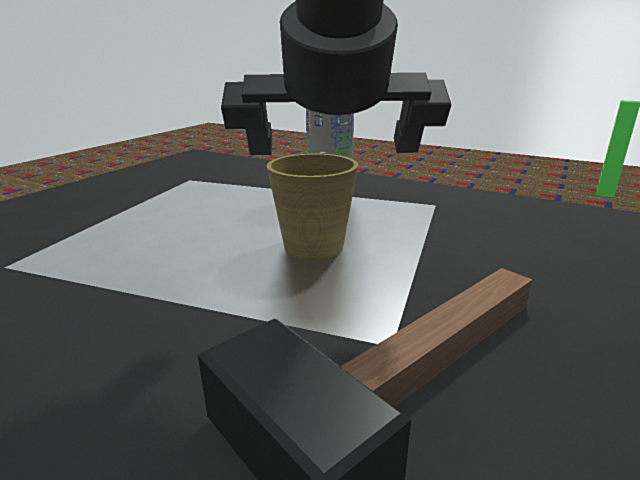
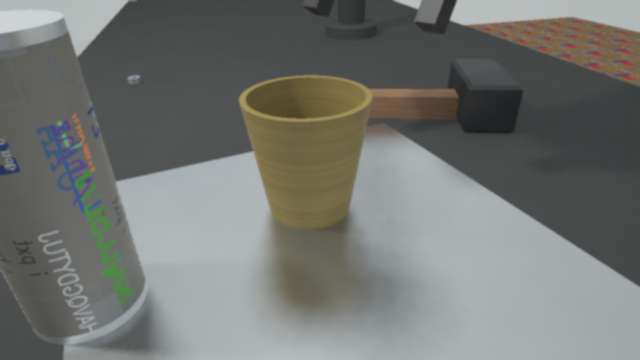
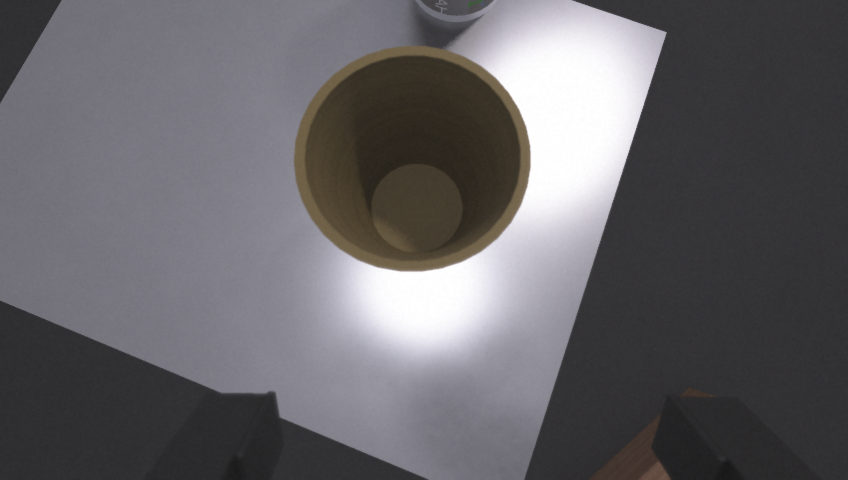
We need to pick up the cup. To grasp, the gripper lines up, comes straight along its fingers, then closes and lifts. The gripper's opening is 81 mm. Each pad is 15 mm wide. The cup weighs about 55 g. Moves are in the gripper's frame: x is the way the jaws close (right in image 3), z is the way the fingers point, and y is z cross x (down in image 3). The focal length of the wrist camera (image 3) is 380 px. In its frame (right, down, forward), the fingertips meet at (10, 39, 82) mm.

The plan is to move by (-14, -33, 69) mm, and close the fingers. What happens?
It's held firmly, and lifts cleanly.

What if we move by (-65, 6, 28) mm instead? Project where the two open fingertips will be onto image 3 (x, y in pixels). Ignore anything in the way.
(94, 353) and (374, 355)

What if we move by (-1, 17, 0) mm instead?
(287, 475) and (638, 477)

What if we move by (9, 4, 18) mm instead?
(341, 373) and (649, 375)

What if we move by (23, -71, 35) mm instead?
(392, 66) and (740, 69)

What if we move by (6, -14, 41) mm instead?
(341, 274) and (609, 277)

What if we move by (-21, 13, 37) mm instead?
(261, 354) and (515, 356)

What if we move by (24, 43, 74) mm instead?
(409, 358) and (595, 359)

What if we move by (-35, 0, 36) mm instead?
(207, 323) and (475, 325)
